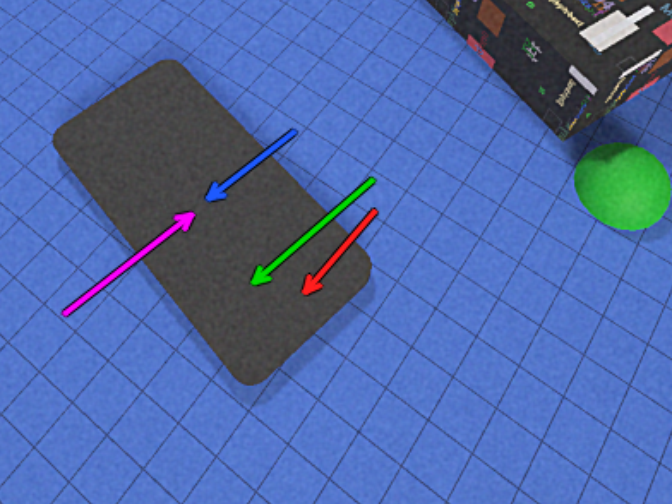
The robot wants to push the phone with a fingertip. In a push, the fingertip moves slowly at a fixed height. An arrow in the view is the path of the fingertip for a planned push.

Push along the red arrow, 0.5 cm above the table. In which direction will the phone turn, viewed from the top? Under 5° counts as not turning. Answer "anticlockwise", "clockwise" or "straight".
clockwise
